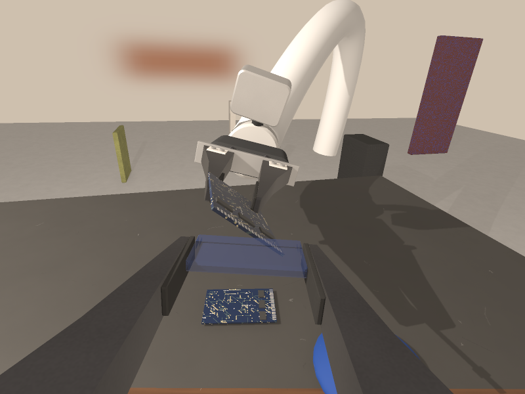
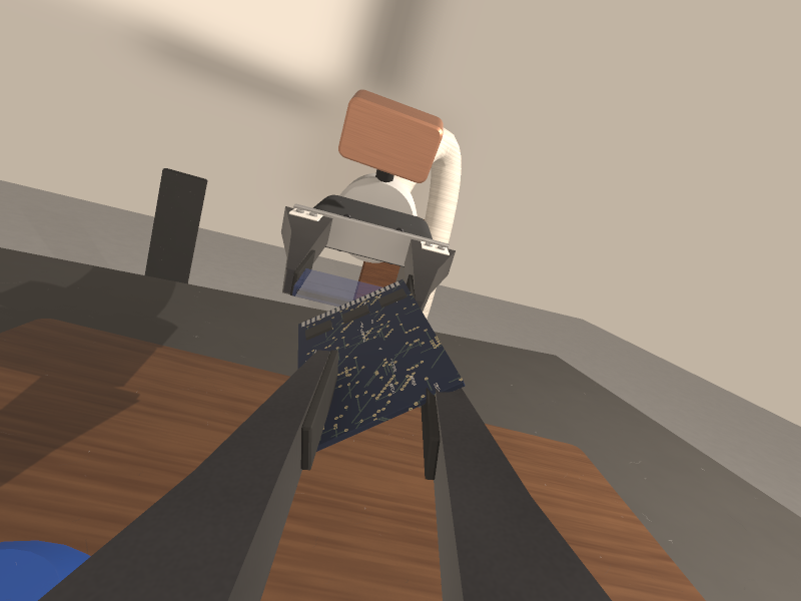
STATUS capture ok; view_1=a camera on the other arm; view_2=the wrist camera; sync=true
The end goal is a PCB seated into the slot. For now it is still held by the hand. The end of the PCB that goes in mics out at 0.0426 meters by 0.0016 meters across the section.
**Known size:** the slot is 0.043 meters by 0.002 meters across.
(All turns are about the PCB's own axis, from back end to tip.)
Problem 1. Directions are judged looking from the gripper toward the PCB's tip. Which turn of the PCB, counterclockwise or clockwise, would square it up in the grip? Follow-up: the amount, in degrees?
25.4° clockwise
